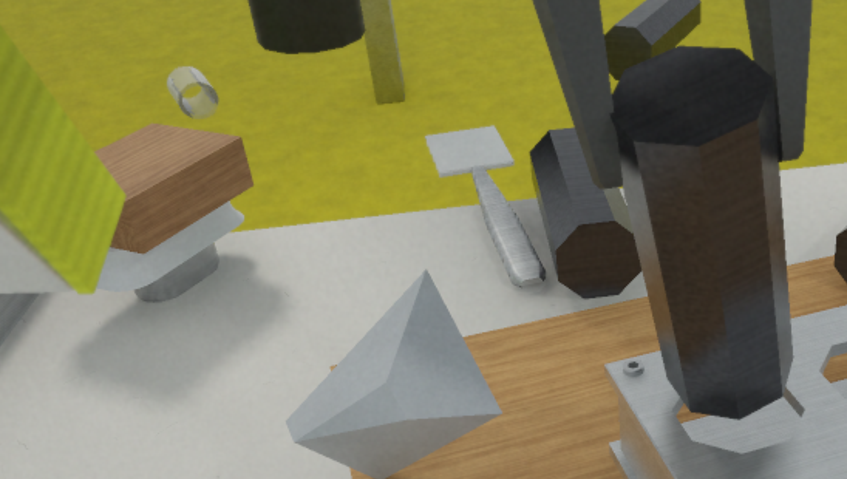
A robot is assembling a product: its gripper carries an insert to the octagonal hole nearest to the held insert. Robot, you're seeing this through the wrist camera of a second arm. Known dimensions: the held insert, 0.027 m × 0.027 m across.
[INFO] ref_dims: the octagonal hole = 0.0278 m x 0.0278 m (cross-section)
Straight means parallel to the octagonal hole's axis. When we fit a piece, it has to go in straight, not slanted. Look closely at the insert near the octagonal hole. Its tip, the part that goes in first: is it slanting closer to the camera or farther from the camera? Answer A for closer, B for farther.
B
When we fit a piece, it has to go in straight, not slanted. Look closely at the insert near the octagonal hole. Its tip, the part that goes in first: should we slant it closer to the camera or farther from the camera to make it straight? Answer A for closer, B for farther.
A
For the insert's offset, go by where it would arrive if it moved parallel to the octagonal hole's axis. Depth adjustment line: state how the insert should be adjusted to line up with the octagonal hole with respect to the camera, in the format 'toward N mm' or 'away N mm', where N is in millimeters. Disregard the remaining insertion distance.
toward 7 mm
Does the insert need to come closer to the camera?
Yes.
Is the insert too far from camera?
Yes
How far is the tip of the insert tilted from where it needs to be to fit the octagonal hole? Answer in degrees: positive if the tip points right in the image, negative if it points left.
+6°
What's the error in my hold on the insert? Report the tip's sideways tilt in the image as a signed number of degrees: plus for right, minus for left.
6°
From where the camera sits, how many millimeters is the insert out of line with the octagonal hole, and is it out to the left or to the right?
2 mm, to the left
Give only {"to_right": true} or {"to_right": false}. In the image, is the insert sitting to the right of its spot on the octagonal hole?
{"to_right": false}
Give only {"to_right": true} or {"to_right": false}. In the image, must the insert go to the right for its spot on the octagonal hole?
{"to_right": true}
